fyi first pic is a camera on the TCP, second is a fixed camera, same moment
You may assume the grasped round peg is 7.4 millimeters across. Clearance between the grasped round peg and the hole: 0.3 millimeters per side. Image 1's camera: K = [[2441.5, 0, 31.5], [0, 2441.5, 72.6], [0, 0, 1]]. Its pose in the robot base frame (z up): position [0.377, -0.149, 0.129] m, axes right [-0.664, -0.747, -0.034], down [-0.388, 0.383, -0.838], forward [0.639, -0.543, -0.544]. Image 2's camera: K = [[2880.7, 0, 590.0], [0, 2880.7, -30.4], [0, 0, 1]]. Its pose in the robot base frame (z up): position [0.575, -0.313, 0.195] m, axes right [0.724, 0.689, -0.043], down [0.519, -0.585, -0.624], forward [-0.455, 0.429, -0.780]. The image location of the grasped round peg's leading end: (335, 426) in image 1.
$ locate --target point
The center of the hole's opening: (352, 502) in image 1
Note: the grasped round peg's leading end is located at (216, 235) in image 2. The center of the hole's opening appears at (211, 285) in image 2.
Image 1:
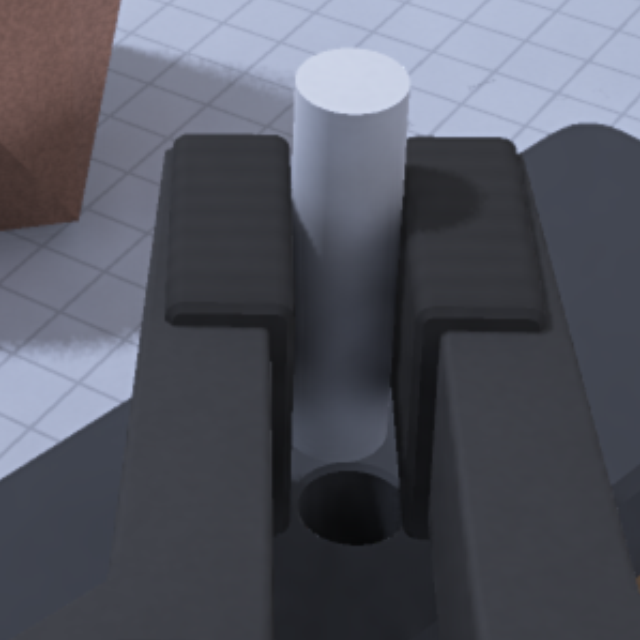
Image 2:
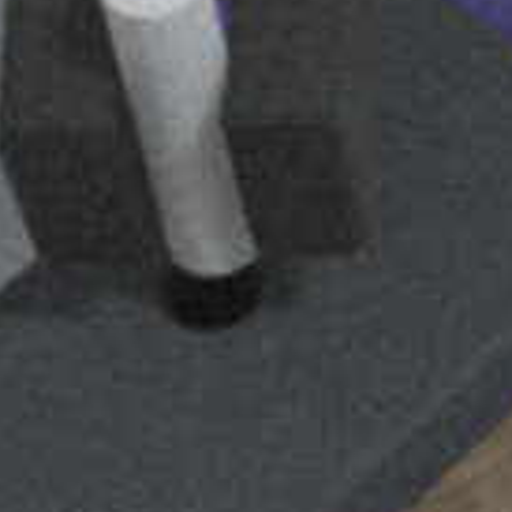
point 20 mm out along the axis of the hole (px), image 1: (363, 287)
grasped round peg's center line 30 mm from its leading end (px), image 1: (352, 85)
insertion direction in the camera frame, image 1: [0.03, 0.84, 0.54]
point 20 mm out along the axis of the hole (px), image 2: (171, 137)
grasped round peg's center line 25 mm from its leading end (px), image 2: (165, 26)
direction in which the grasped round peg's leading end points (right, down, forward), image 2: [0.05, 0.65, 0.76]
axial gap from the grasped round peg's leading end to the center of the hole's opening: 7.2 mm
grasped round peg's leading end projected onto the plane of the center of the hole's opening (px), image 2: (230, 286)
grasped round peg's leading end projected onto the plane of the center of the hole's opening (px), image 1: (332, 500)
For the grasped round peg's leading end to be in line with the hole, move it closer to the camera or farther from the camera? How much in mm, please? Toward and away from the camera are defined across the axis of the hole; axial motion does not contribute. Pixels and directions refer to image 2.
farther, 0.6 mm
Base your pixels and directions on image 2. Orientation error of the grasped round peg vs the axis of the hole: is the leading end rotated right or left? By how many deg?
left, 1 deg
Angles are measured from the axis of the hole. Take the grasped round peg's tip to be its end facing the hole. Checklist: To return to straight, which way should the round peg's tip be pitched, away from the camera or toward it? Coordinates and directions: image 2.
The tip should be pitched 2° away from the camera.
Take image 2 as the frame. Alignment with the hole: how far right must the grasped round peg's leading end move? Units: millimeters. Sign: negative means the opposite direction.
-1.4
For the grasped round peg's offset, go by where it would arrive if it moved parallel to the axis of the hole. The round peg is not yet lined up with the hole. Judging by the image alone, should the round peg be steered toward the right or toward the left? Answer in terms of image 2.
Toward the left
